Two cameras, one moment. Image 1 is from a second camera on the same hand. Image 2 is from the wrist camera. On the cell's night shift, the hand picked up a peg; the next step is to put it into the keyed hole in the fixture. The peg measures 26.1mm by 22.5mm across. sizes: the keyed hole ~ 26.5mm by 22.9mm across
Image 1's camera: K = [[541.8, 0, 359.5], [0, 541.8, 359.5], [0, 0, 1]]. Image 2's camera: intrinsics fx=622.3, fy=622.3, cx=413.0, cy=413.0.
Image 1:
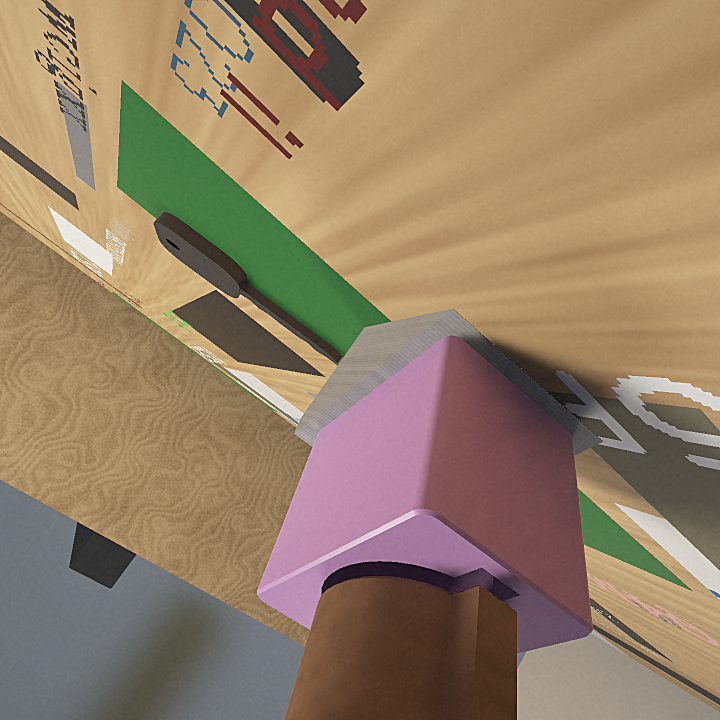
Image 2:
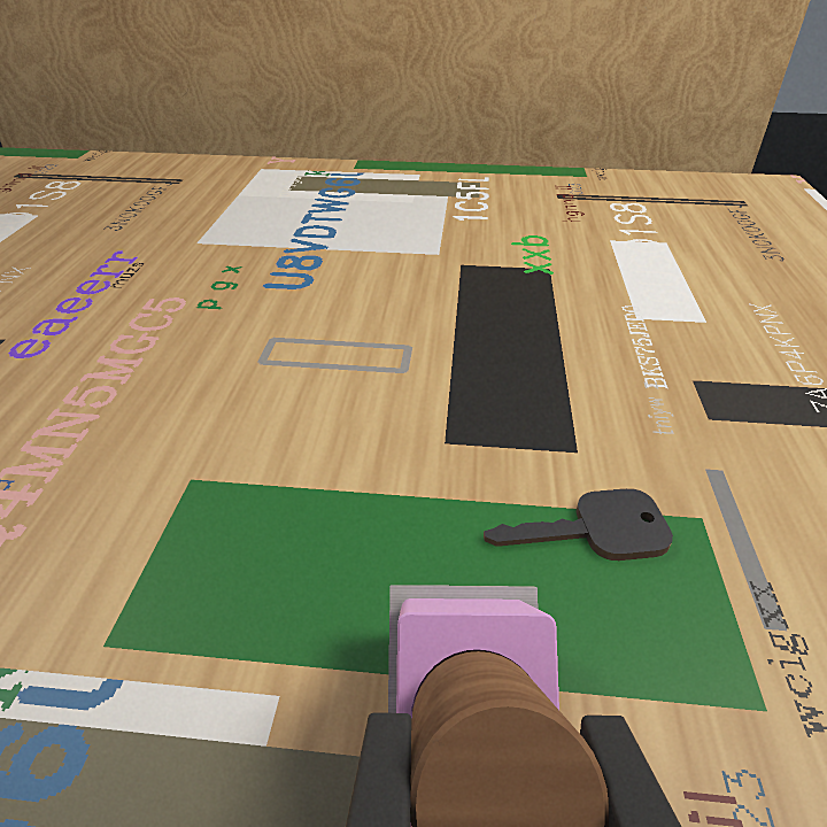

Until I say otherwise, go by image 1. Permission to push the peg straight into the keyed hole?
Yes. It's lined up and straight, so push it straight in.

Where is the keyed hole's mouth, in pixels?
[408, 613]

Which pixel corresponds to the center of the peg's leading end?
[406, 623]

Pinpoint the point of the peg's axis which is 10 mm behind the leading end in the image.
[392, 712]

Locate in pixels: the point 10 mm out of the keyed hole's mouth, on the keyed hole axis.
[395, 700]

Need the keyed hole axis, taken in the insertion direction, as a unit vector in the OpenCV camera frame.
[0.22, -0.61, 0.76]

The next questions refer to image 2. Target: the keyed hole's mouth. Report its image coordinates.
[478, 721]

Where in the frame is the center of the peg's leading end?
[479, 721]

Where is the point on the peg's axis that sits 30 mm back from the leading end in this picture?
[503, 790]

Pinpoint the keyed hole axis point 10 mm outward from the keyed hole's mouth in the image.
[484, 738]

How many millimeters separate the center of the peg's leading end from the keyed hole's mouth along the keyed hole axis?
1.3 mm

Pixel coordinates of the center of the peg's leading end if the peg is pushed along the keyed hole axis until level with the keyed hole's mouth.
[478, 719]

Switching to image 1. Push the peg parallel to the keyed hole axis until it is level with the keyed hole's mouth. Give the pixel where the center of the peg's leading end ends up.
[407, 613]

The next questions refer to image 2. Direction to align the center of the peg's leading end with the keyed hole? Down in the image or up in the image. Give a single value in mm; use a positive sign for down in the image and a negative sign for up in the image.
0.2
